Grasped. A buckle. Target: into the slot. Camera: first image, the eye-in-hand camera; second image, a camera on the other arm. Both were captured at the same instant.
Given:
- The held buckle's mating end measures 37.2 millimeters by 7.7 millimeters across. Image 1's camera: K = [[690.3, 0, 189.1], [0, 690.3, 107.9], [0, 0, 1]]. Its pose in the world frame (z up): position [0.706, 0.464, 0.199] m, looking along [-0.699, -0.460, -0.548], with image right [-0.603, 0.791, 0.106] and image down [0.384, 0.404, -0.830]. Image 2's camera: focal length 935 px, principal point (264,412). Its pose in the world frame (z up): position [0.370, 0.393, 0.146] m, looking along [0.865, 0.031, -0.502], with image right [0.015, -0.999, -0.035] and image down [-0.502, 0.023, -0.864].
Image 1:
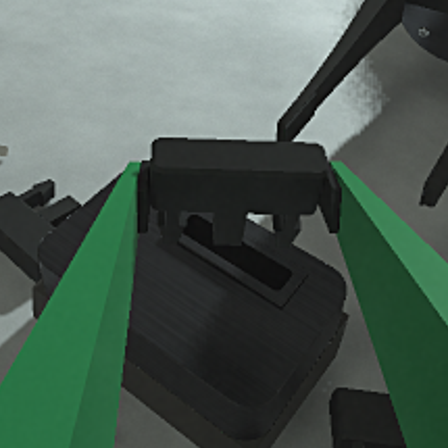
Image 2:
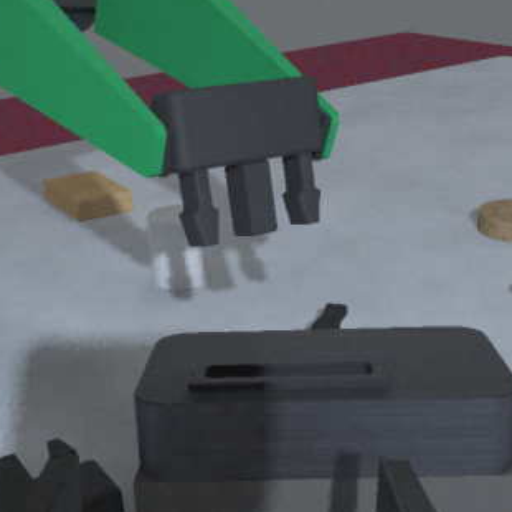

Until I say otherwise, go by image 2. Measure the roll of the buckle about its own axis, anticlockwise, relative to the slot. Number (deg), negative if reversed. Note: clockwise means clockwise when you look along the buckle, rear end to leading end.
+38
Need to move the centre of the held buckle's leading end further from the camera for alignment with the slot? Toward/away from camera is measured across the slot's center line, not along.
no
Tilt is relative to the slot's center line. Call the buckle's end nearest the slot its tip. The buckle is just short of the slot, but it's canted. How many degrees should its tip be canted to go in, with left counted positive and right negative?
+6°
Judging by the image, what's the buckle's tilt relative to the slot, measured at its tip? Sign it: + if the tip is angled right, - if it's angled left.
6°
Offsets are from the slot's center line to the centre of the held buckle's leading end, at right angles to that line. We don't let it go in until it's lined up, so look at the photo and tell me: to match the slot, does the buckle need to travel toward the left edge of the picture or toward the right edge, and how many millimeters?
Toward the right edge, 7 mm
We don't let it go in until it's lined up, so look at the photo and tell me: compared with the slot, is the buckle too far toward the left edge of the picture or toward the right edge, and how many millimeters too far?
Toward the left edge, 7 mm
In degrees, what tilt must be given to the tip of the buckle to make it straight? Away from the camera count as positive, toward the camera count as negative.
+5°
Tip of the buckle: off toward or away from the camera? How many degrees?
Toward, 5°
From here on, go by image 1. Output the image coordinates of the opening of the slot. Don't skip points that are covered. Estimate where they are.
(233,250)
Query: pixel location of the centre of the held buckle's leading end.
(226,233)
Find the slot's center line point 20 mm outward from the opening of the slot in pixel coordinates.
(237,207)
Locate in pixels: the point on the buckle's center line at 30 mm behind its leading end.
(238,164)
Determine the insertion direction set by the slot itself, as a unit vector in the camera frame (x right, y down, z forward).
[-0.01, 0.76, 0.65]
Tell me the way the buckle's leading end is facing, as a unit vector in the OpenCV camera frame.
[-0.05, 0.67, 0.74]
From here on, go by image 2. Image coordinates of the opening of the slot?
(288,369)
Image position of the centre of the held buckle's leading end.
(256,233)
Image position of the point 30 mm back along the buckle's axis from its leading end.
(237,102)
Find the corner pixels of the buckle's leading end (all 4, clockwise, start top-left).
(188,246), (301,222), (320,221), (206,246)
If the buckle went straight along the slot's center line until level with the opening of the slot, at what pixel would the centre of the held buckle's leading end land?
(260,349)
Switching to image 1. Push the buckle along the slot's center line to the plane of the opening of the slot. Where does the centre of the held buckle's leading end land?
(222,296)
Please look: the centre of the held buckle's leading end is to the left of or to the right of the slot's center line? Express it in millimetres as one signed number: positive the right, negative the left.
-2
